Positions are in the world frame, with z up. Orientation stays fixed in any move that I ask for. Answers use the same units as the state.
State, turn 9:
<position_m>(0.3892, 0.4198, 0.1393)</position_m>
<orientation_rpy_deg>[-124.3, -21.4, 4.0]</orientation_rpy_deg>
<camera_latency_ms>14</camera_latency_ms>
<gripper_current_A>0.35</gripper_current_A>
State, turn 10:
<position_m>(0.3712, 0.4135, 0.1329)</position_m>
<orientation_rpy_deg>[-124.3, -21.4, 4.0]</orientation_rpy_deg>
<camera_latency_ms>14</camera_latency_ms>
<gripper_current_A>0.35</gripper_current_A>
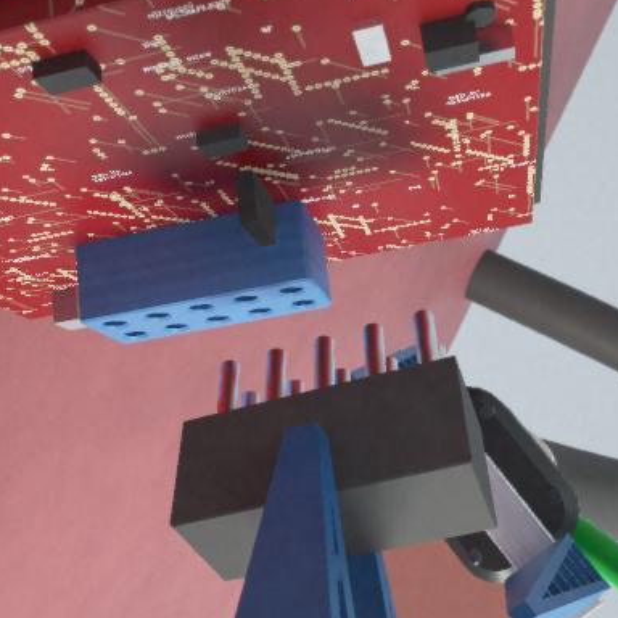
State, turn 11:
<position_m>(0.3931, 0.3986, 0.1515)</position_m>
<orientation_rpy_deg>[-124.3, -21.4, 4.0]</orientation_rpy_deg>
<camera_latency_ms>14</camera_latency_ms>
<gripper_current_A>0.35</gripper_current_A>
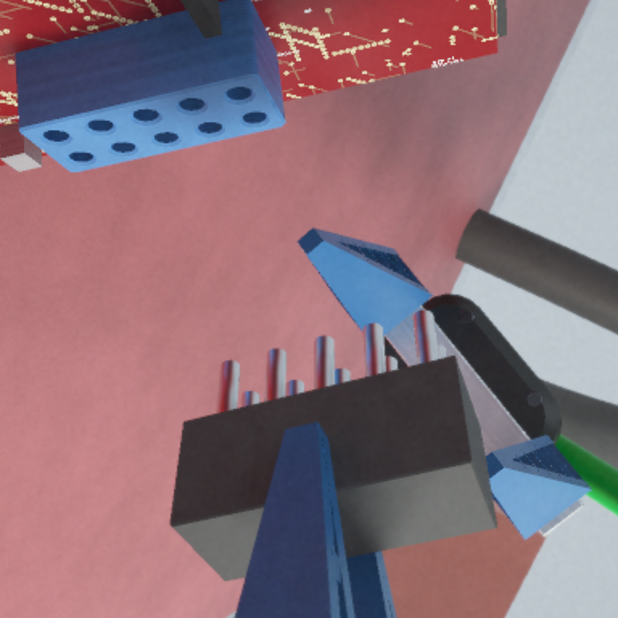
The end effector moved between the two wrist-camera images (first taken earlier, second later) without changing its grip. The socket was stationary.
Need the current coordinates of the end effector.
(0.3931, 0.3986, 0.1515)
